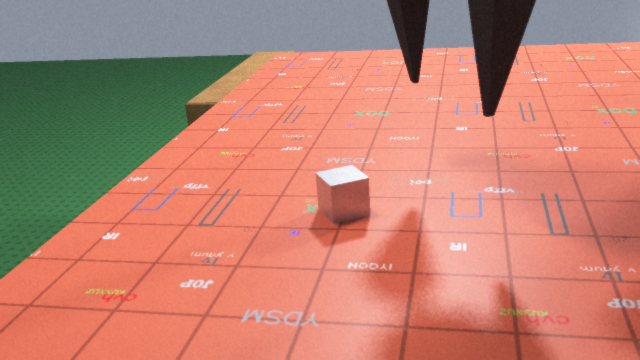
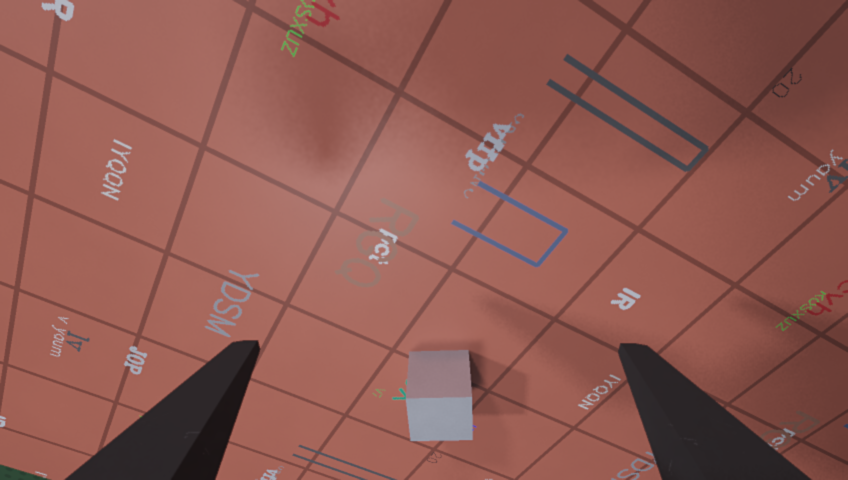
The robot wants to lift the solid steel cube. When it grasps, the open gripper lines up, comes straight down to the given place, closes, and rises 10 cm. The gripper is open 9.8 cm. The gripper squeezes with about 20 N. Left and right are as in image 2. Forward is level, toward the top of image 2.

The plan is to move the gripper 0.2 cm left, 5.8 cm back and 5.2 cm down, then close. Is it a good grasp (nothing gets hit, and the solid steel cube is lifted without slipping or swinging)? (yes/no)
no
